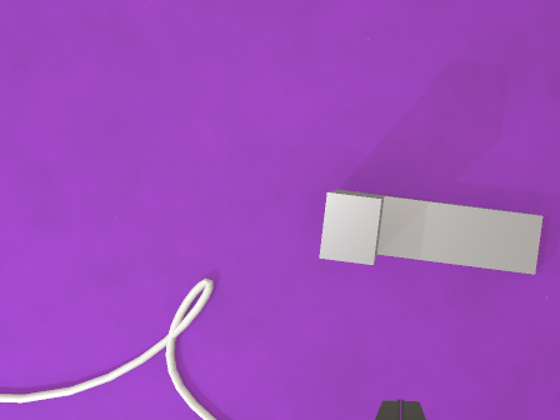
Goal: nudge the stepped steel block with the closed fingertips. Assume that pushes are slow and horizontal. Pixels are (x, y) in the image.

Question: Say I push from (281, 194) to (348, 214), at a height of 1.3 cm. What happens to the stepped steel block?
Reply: It slides along with almost no turn.
